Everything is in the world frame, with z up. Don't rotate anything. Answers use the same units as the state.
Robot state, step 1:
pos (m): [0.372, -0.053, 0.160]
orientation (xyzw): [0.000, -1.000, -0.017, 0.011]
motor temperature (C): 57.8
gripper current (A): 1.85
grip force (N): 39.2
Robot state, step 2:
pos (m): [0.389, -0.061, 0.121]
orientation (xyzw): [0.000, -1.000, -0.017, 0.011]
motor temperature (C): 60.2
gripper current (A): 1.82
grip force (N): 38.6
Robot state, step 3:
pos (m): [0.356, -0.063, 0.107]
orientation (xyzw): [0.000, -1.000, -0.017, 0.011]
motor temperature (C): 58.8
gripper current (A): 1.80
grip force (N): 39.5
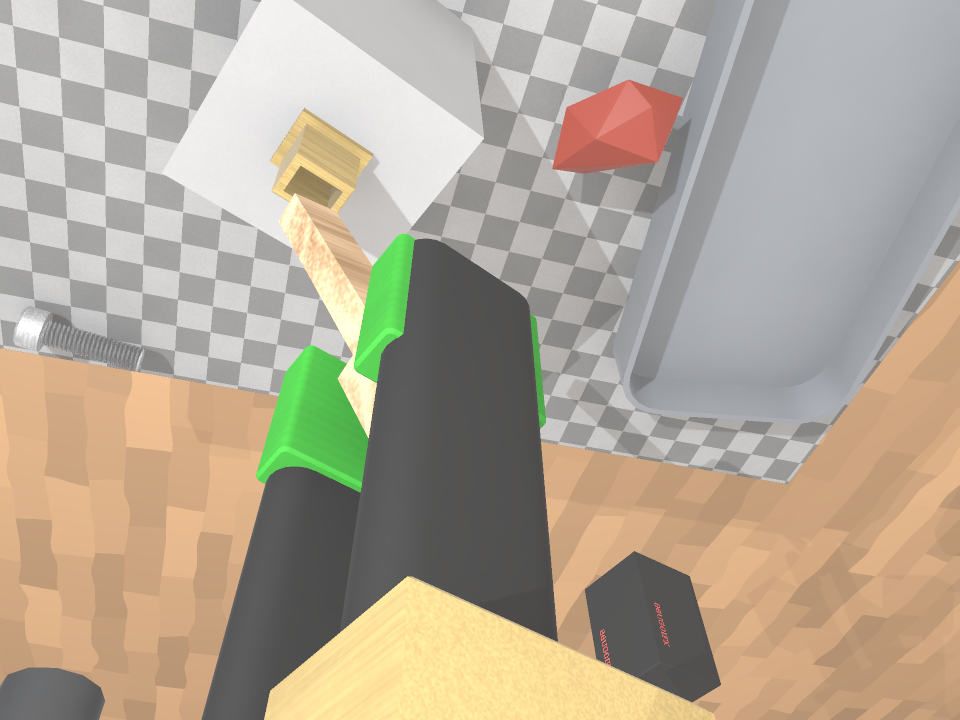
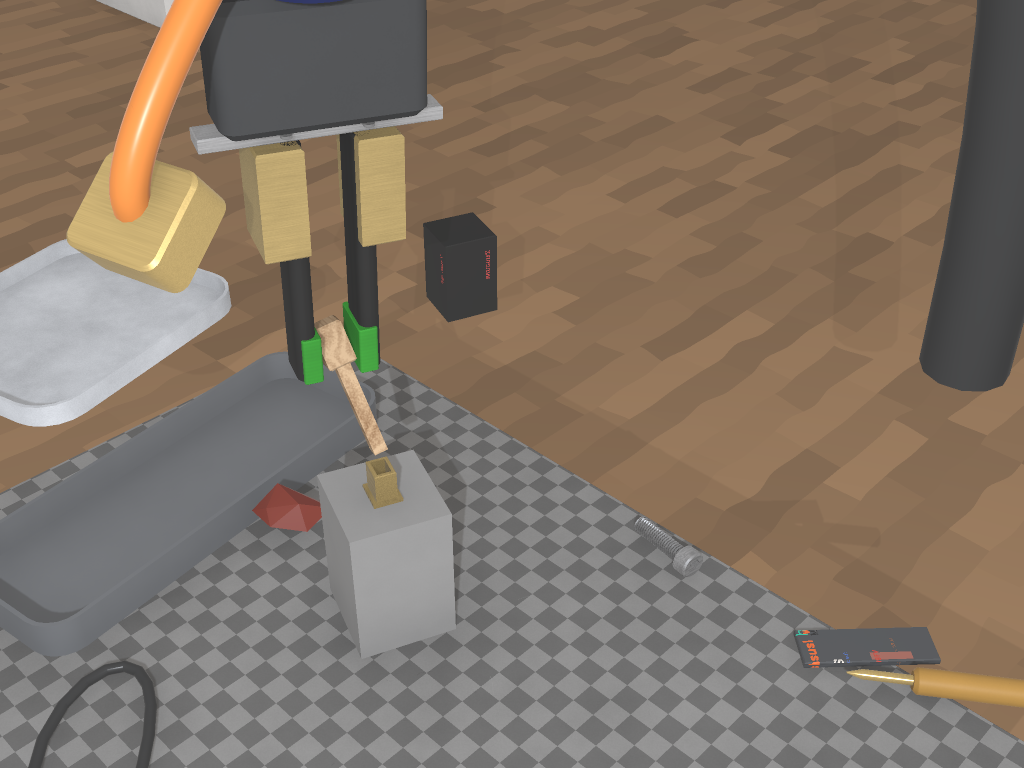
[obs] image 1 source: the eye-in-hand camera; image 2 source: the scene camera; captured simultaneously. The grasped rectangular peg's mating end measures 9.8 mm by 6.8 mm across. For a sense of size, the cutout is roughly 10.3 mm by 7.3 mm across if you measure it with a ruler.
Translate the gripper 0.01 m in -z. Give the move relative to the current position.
[0.000, 0.000, -0.010]
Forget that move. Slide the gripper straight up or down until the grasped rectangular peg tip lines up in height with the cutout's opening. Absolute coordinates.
[0.356, -0.063, 0.096]
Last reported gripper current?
1.80 A
